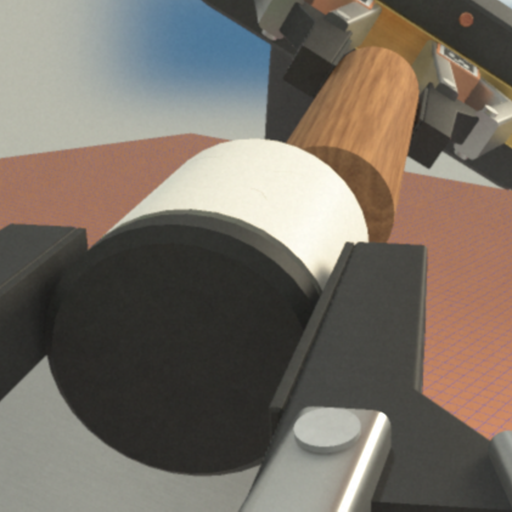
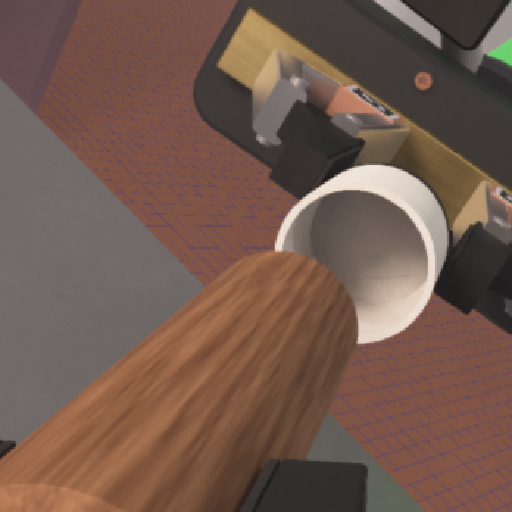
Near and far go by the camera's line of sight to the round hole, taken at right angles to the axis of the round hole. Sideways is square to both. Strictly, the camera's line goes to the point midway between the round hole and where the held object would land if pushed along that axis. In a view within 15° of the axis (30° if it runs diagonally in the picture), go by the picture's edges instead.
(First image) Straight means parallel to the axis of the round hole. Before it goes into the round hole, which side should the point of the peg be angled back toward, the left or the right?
It should be angled back toward the left.
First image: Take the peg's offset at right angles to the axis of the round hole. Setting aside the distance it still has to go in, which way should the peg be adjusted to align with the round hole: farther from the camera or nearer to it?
Nearer
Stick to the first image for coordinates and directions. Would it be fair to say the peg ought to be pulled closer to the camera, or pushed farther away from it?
pulled
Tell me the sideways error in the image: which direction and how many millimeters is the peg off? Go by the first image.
Right, 6 mm
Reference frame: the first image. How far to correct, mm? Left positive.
6 mm
